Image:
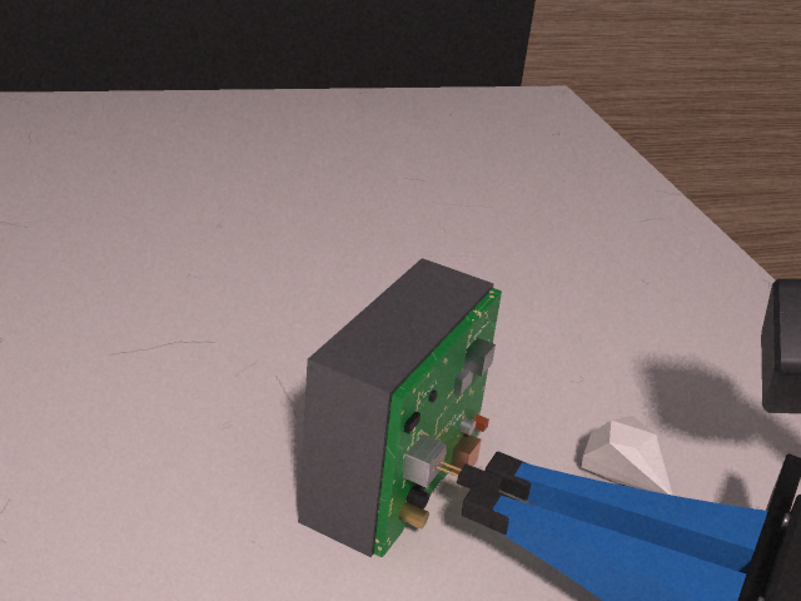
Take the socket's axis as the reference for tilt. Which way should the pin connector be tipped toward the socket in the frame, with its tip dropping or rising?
rising
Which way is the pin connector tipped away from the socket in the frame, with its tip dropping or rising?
dropping
